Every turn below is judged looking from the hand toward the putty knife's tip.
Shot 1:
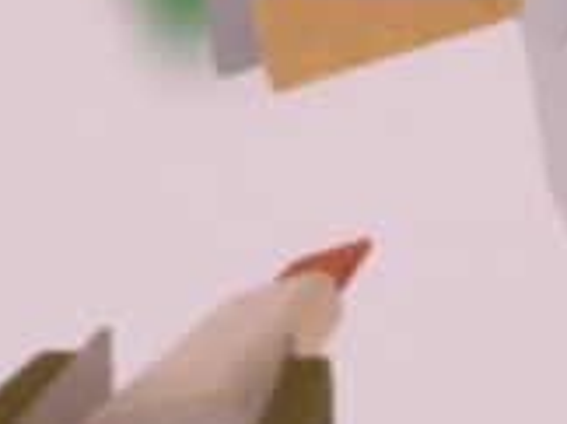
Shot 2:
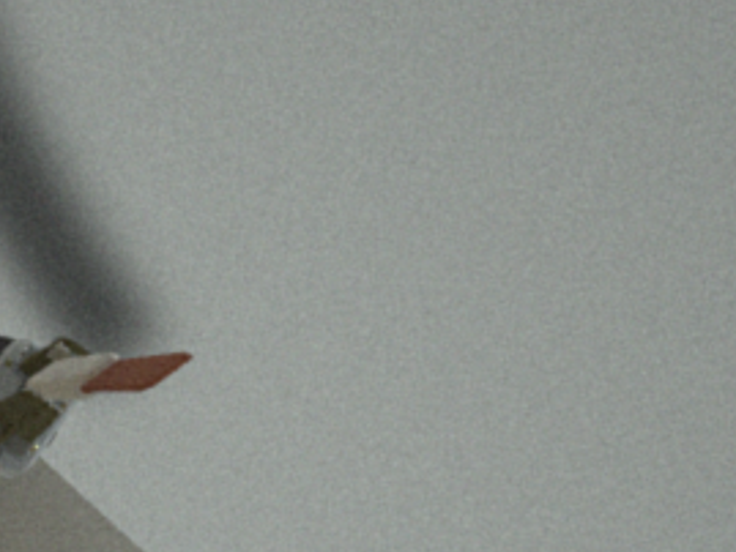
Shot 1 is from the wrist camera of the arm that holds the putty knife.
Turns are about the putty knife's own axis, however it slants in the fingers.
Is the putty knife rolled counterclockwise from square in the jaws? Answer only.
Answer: yes
